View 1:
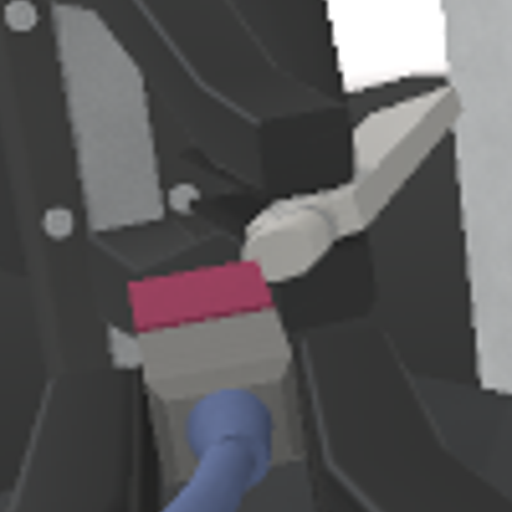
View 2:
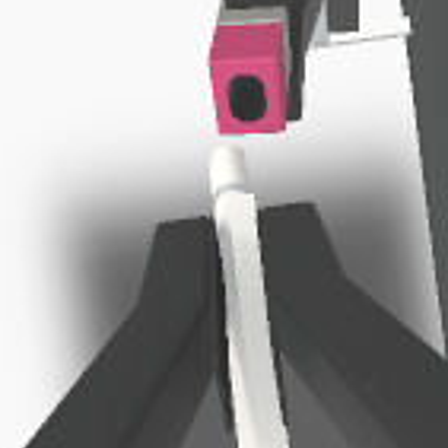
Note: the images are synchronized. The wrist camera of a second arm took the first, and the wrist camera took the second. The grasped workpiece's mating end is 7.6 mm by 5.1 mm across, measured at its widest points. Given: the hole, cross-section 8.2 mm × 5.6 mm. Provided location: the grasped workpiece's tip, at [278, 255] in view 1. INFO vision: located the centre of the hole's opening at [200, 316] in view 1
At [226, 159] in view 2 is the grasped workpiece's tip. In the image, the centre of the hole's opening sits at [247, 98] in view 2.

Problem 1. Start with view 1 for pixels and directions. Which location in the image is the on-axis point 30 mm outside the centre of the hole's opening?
[173, 212]
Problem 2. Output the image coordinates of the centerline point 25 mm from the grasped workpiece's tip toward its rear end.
[337, 195]
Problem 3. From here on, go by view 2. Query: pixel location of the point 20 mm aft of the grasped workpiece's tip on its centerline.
[241, 276]
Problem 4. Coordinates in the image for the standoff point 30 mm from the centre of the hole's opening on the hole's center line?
[229, 223]
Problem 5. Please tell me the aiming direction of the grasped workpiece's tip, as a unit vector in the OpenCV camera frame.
[-0.12, -0.88, 0.47]
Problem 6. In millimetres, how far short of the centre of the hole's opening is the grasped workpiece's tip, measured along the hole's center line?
2.6 mm
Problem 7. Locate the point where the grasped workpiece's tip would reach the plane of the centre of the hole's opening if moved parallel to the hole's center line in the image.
[228, 149]
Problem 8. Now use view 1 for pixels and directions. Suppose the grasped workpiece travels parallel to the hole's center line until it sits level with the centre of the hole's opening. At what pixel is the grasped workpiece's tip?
[282, 264]
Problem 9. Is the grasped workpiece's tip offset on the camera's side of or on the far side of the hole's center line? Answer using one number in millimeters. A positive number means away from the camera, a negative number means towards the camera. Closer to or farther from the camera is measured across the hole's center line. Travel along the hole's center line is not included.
-2.5
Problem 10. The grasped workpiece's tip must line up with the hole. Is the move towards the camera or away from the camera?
away
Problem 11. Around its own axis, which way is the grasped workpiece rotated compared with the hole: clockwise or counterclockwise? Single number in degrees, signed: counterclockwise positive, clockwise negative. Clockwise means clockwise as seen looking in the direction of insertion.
-15
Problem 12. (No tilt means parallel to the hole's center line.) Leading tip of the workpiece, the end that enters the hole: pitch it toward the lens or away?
Away
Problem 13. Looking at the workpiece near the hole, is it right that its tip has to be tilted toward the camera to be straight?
No
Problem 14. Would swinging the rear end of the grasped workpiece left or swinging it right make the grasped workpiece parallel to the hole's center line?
left
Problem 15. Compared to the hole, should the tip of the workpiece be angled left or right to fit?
Right.
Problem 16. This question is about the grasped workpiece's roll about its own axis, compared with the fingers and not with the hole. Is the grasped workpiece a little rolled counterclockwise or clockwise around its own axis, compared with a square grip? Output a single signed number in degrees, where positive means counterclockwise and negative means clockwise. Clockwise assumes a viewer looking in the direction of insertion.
-14
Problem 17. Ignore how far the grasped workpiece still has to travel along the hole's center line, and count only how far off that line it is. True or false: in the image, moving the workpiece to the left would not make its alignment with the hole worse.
True
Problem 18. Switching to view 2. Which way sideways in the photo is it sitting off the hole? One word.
left
